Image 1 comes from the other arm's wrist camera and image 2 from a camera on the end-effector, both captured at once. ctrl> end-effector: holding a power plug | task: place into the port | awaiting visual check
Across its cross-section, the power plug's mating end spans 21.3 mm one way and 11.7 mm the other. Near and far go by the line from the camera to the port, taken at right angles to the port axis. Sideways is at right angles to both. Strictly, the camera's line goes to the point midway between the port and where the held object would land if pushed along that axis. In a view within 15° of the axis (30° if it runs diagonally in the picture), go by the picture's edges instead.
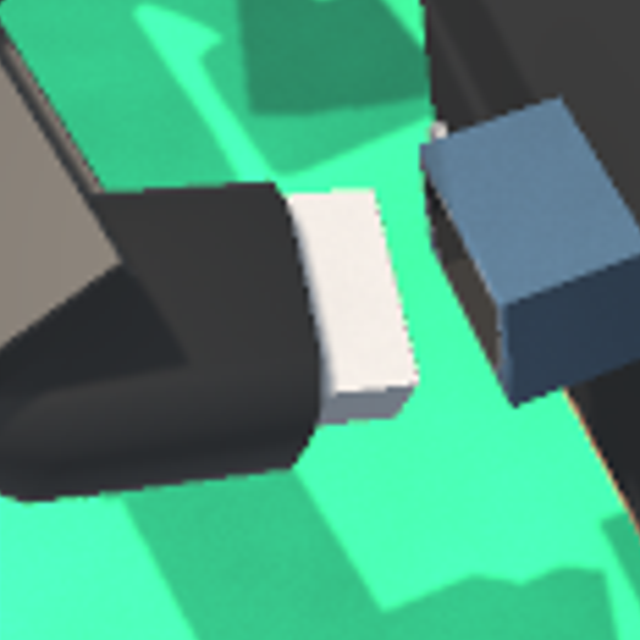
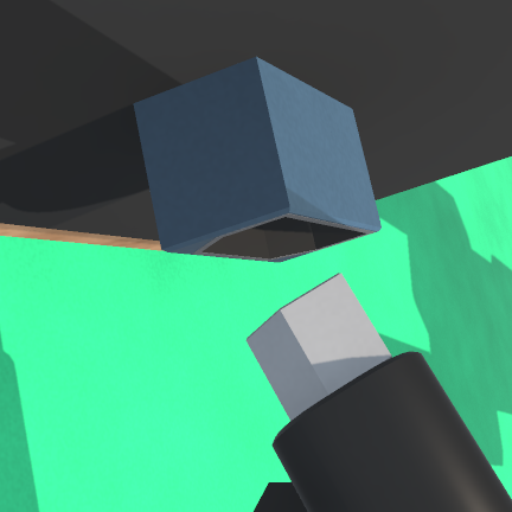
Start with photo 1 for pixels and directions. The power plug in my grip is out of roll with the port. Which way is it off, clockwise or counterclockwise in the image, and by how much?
Clockwise, by 20°.
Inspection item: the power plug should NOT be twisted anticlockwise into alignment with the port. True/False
False
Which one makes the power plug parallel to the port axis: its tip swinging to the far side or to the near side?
near side
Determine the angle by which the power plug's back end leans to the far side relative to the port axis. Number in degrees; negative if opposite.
-14
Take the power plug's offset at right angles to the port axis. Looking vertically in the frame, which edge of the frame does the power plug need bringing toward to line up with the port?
The top edge
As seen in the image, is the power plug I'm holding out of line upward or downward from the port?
downward
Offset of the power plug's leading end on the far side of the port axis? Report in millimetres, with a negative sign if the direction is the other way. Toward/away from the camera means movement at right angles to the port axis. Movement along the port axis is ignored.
-1
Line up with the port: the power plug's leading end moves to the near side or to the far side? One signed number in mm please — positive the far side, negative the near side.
1
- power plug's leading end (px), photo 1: (379, 312)
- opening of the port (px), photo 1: (462, 274)
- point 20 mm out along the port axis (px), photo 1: (274, 343)
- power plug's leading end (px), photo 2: (307, 321)
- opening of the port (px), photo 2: (283, 240)
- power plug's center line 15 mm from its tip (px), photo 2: (376, 439)
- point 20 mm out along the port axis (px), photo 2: (323, 419)
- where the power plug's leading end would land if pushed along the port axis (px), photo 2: (289, 241)
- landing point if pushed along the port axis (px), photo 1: (465, 280)
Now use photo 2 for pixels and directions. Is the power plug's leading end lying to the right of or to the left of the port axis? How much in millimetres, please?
1 mm right
